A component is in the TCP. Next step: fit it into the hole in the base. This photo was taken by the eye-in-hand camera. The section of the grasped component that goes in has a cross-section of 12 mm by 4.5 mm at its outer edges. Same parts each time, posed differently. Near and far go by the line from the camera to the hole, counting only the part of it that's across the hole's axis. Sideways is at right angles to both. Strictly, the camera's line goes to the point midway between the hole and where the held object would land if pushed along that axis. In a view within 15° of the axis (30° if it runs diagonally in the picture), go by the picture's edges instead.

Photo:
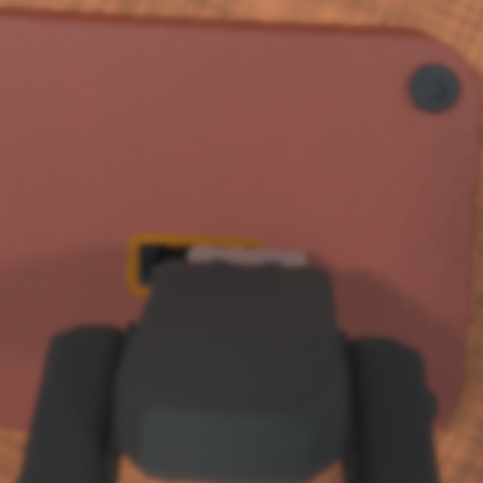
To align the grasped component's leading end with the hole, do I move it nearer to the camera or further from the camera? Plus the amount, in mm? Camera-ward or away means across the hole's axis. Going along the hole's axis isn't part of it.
Further, 1.3 mm
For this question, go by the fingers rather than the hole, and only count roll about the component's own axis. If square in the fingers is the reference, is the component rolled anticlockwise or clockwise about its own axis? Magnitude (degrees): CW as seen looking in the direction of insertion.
0°
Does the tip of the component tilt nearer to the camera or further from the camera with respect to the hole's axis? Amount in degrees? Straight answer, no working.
0°
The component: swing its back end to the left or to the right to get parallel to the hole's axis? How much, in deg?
Right, 1°

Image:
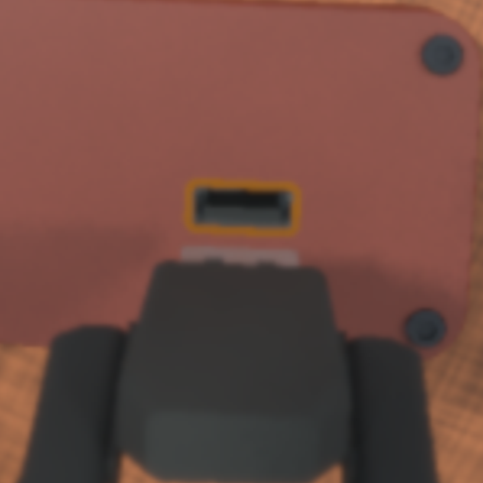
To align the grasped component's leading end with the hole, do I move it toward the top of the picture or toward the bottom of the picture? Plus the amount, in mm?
0.0 mm
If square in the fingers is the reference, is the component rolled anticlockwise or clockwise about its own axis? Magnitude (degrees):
0°
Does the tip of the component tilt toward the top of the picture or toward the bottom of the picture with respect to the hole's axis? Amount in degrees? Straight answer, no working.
0°
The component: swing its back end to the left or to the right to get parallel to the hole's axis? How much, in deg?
0°

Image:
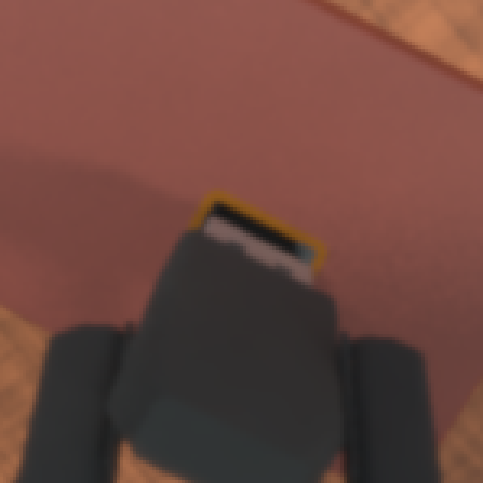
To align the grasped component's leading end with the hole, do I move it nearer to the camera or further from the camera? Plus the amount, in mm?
Nearer, 0.3 mm
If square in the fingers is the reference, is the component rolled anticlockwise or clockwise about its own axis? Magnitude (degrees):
Clockwise, 25°
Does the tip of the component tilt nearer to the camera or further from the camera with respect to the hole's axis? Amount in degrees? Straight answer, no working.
0°
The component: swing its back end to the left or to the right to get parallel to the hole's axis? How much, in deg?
0°

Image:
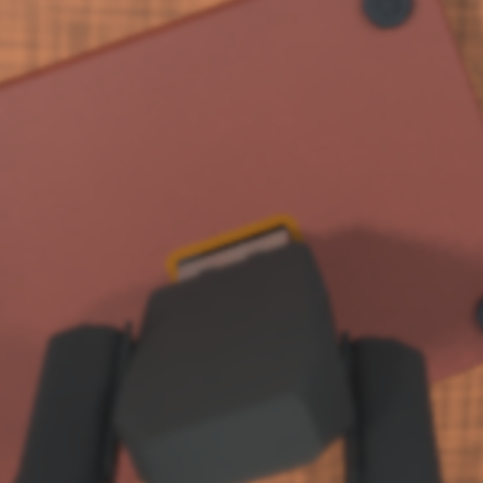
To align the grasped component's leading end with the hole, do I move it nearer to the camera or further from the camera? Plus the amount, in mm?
Further, 0.1 mm
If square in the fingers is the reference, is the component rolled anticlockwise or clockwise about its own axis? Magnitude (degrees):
Anticlockwise, 23°
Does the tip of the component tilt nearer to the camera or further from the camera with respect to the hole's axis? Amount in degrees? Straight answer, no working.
0°
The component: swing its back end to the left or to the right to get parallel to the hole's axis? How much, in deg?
0°

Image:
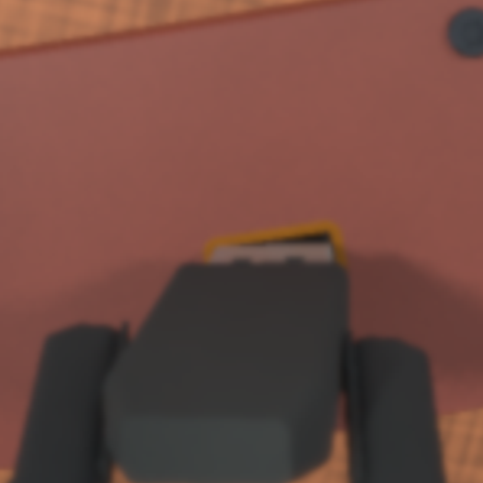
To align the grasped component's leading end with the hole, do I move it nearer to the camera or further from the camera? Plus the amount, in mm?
0.0 mm
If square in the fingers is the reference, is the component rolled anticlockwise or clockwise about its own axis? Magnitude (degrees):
Anticlockwise, 5°
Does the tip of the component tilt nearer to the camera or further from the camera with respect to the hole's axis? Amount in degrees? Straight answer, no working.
Nearer, 1°
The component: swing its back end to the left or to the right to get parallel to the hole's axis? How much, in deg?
Right, 3°

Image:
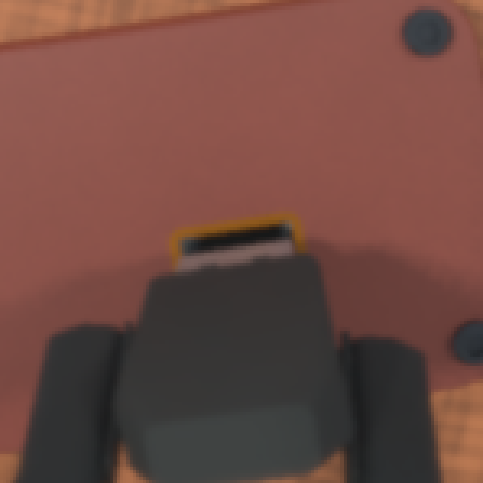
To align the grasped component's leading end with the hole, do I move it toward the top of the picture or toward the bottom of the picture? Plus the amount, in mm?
0.0 mm
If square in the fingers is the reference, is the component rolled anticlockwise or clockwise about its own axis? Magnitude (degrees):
Anticlockwise, 12°
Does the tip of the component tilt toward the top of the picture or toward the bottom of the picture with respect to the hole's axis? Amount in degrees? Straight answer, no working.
0°
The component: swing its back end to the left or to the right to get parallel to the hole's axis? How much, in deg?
0°

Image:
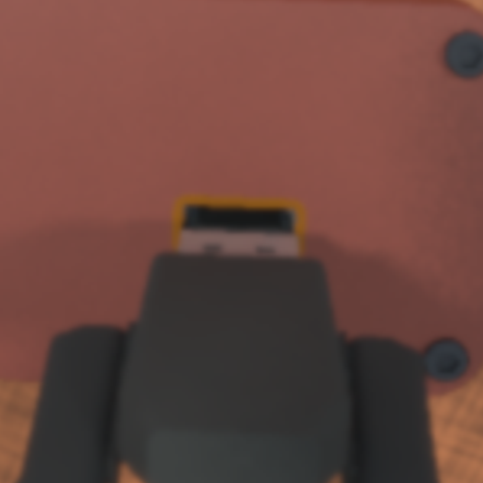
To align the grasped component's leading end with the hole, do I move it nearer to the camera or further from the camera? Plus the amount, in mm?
0.0 mm
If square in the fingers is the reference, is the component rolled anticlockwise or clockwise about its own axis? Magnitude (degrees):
0°
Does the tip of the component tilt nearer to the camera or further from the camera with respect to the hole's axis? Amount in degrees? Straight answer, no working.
0°
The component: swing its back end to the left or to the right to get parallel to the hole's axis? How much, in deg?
0°

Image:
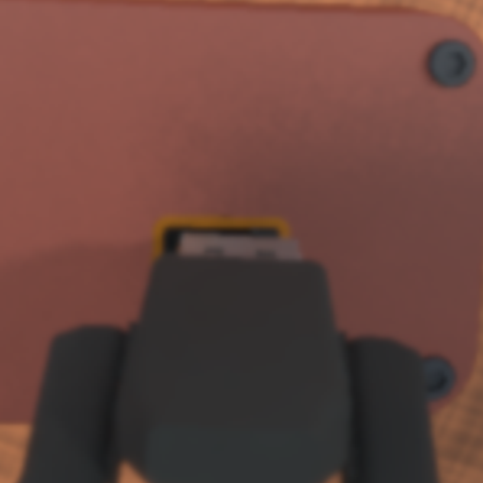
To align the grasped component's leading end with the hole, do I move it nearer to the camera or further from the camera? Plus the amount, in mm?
Nearer, 0.8 mm
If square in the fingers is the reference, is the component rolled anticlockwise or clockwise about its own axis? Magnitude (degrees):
0°
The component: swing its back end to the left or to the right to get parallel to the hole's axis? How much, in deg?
Right, 10°
